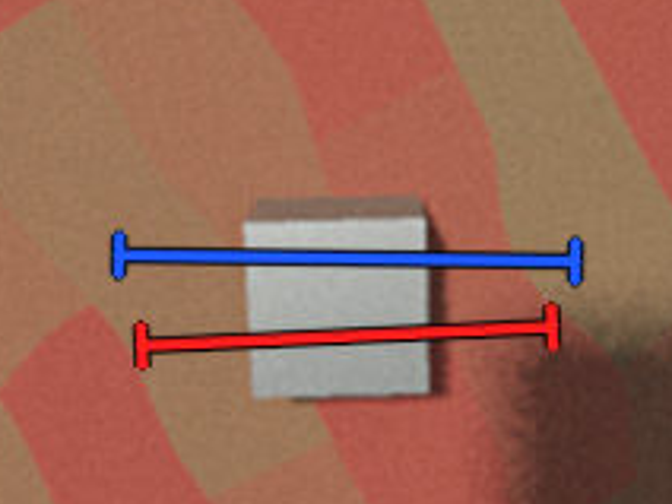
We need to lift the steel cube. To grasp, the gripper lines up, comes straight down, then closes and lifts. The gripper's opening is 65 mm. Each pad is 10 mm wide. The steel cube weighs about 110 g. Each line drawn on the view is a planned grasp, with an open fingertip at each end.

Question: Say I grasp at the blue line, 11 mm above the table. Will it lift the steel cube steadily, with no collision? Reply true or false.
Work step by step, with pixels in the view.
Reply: Open fingertips: [118, 255] and [575, 261]
Way in: clear.
The fingers overlap it by 13 mm from their tips.
Width at the pads: 23 mm
Once gripped, the pads press on it head-on.
Weight: about 110 g
Center of mass: [339, 291], 5 mm horizontally from the middle of where it's gripped
The pads can hold that.
Answer: true
